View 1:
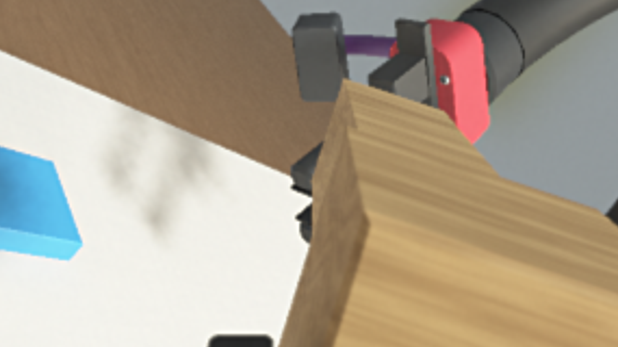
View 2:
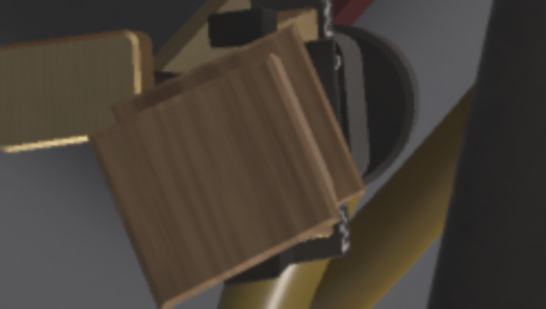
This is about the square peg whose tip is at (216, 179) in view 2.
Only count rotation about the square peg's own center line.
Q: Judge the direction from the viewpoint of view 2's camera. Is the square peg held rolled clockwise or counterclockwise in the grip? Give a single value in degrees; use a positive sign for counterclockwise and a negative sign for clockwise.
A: +18
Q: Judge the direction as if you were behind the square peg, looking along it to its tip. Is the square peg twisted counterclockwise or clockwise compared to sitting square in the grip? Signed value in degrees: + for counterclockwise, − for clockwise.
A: -18
